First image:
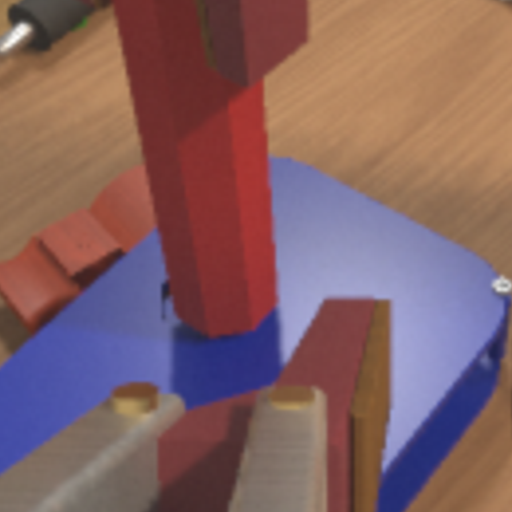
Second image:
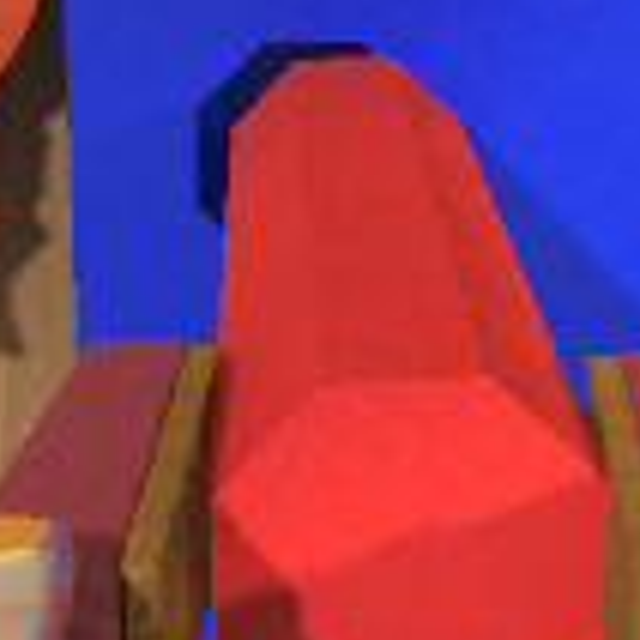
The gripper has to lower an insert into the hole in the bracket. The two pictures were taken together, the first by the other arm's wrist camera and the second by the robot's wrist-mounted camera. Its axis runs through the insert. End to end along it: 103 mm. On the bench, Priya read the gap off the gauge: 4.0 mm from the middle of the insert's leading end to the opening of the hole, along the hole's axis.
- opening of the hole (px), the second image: [313, 159]
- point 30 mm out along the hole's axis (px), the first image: [196, 208]
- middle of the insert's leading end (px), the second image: [347, 169]

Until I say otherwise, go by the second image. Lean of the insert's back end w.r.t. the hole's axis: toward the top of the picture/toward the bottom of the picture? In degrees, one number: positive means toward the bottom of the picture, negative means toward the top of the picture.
0
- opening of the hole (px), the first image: [215, 294]

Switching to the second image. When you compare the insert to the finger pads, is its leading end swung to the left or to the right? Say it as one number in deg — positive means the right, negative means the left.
-4
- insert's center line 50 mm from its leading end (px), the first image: [204, 140]
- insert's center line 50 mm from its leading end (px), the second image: [369, 308]
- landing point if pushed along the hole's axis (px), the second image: [348, 160]

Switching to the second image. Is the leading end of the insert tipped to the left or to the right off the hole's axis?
left

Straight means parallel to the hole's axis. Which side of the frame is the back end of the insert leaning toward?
Right

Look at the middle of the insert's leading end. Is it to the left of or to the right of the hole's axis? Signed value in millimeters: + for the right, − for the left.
3.7

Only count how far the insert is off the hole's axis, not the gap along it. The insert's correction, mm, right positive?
-3.7 mm
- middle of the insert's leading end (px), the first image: [225, 292]
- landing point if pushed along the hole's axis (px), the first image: [227, 302]
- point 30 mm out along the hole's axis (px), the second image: [301, 234]

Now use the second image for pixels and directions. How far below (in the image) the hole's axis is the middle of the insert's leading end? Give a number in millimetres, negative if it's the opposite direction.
0.1
